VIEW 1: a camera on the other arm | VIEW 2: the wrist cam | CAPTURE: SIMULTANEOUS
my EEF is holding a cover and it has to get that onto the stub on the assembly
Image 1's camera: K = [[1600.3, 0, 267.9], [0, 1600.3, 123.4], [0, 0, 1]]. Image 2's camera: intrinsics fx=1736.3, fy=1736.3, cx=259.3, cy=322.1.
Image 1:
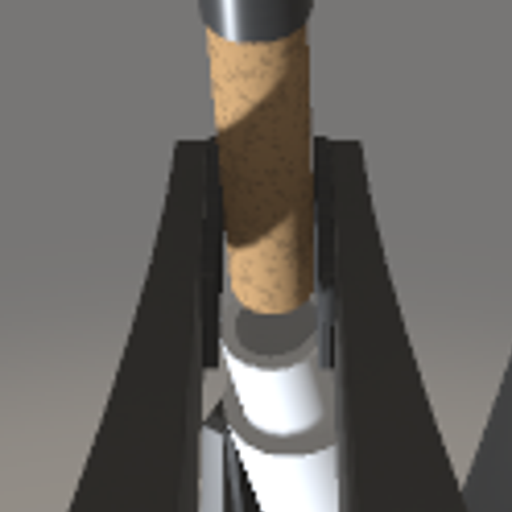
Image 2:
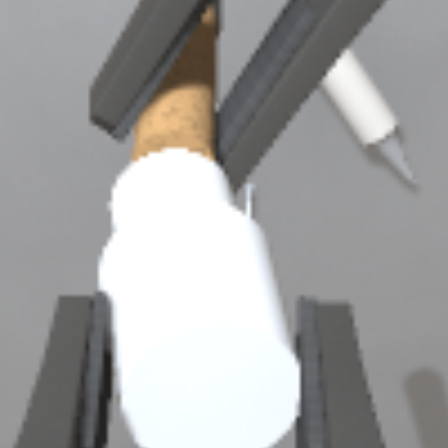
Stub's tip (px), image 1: [273, 279]
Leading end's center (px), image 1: [275, 321]
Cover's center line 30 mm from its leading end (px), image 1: [317, 459]
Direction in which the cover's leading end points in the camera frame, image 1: [-0.19, -0.70, -0.68]
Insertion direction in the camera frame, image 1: [-0.04, -0.69, -0.72]
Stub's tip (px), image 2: [173, 168]
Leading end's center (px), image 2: [171, 201]
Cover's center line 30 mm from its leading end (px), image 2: [204, 356]
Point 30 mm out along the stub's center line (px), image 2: [165, 302]
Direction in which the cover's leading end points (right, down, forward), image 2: [-0.15, -0.59, 0.79]
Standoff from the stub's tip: 0.82 cm
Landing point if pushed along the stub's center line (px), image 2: [173, 168]
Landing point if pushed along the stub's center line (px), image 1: [273, 279]
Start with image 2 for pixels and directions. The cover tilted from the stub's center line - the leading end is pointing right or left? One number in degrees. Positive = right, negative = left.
-8
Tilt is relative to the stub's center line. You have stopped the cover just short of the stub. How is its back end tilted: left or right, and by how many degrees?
Right, 8°
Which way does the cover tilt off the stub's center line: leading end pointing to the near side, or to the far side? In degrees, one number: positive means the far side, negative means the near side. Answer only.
-3
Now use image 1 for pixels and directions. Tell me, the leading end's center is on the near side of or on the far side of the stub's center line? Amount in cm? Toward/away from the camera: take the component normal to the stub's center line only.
Near side, 0.01 cm
